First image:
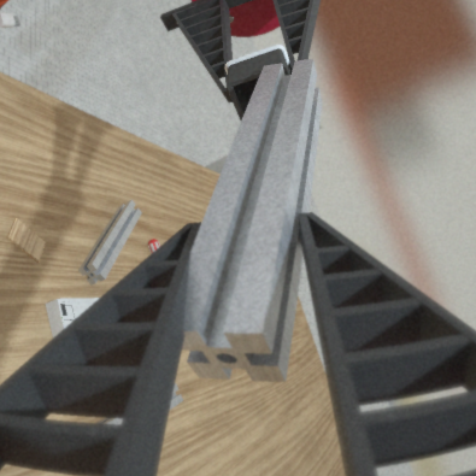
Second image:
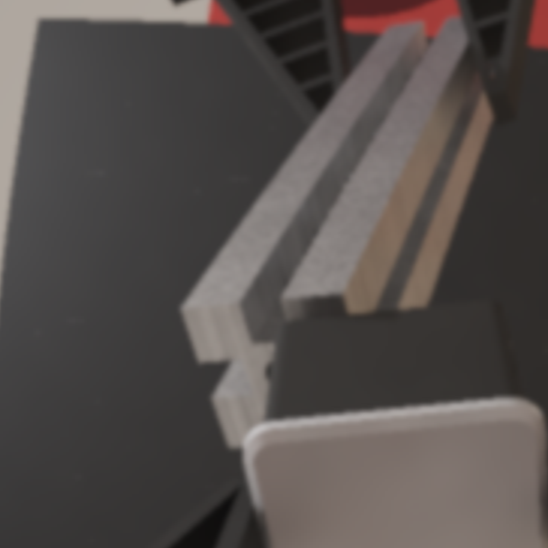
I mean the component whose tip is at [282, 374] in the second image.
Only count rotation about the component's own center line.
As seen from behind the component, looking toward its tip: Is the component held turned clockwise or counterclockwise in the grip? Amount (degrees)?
9° counterclockwise
